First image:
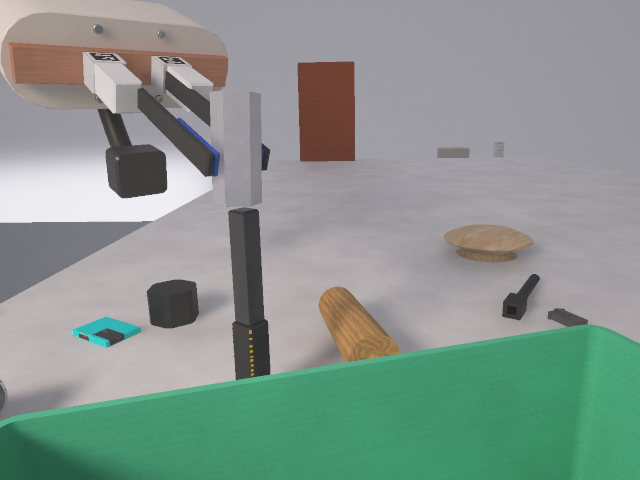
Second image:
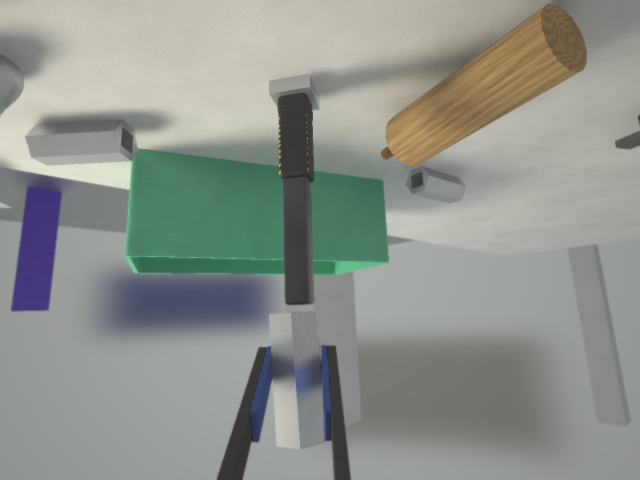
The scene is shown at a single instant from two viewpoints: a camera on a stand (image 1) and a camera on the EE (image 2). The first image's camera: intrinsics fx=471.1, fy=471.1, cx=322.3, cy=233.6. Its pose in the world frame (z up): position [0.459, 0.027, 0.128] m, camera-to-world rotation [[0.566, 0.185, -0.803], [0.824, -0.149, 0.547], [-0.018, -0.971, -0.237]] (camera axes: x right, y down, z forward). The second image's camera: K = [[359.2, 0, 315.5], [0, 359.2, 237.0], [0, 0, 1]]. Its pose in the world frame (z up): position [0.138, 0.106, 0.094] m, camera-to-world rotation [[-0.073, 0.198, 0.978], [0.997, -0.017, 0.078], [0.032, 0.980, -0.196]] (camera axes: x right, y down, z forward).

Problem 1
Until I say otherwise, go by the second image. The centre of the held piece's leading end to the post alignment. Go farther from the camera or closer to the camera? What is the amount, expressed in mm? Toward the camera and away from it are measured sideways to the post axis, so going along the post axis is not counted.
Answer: 0 mm

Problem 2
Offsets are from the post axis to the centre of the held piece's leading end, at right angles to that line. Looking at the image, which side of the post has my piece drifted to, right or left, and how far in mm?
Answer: Left, 2 mm

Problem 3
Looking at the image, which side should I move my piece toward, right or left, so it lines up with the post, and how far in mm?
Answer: Right, 2 mm

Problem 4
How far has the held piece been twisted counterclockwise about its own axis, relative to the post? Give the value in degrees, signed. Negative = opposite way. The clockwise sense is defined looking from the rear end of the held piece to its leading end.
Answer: -10

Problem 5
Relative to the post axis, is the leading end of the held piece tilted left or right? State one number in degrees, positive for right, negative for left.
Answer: -3

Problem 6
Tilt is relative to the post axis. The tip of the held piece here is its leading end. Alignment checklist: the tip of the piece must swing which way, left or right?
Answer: right

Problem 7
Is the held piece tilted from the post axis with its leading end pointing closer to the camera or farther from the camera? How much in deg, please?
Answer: farther, 1°

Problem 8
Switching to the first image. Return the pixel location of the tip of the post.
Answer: [243, 209]

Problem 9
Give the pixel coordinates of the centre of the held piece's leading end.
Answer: [237, 203]

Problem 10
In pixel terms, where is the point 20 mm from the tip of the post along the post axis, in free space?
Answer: [240, 161]

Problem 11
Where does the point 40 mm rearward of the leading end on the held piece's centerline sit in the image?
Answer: [235, 104]

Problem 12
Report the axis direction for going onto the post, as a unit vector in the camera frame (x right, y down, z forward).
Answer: [0.02, 0.97, 0.24]

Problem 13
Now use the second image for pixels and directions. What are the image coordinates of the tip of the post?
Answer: [300, 304]

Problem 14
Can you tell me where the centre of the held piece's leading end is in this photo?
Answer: [293, 312]

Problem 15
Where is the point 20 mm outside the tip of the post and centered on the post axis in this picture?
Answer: [301, 359]

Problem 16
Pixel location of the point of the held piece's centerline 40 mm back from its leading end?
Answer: [302, 425]

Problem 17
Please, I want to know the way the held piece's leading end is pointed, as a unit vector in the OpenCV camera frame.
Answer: [-0.09, -0.97, 0.21]

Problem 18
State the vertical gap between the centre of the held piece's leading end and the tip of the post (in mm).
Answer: 3 mm

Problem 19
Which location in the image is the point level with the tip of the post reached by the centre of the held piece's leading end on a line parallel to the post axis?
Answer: [293, 305]

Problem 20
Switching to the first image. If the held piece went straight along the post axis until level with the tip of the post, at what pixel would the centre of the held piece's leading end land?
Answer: [238, 210]

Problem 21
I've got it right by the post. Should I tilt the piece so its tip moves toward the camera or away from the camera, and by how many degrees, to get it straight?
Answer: Tip away from the camera, 2°

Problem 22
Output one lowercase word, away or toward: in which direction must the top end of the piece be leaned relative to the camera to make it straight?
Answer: toward
